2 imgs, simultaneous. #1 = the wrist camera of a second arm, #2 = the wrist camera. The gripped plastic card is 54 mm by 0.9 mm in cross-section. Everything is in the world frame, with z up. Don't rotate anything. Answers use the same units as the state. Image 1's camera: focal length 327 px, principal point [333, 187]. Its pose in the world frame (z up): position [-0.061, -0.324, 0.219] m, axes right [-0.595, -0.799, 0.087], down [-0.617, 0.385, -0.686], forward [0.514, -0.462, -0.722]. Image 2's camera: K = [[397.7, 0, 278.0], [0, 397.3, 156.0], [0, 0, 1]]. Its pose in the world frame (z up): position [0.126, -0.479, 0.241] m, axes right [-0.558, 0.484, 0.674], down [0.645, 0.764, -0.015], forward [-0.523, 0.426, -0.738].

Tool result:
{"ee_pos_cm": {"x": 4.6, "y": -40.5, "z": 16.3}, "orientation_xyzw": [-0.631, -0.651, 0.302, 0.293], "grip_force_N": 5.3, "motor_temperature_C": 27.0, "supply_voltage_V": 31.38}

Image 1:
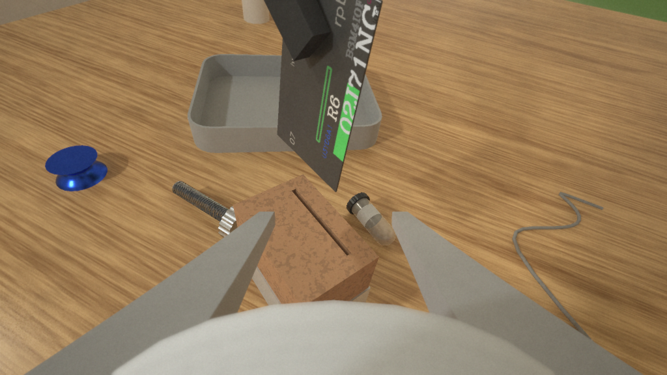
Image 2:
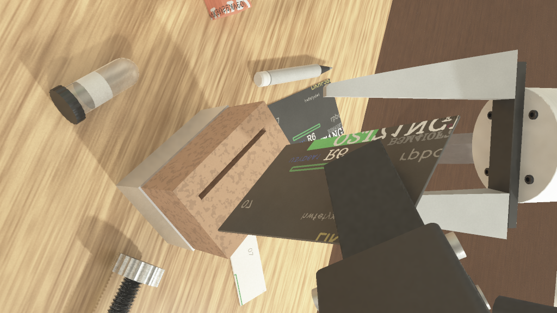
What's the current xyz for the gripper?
{"x": 4.6, "y": -40.5, "z": 16.3}
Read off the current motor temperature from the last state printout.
27.0 C
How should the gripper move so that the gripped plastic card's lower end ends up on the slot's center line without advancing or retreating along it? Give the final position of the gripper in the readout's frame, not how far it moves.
{"x": 2.9, "y": -40.5, "z": 16.3}
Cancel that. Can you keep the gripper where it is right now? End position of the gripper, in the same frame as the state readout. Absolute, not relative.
{"x": 4.6, "y": -40.5, "z": 16.3}
